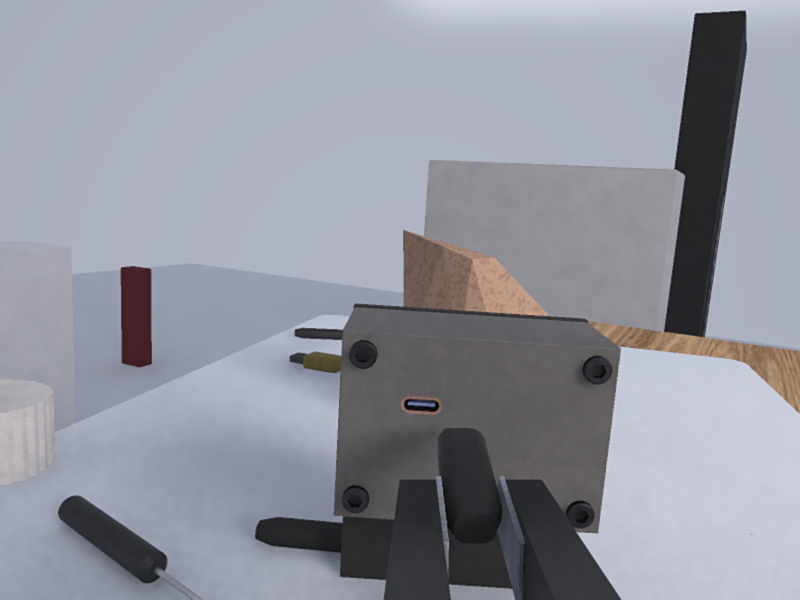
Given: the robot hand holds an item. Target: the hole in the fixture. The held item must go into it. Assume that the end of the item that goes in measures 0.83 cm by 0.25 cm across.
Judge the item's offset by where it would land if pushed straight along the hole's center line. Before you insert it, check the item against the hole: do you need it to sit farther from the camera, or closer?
Closer
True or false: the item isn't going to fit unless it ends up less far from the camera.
True
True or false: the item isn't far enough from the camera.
False
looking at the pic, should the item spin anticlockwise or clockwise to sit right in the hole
clockwise
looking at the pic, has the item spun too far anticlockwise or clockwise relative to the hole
anticlockwise
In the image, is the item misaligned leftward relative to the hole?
No
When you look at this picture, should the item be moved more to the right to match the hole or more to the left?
left
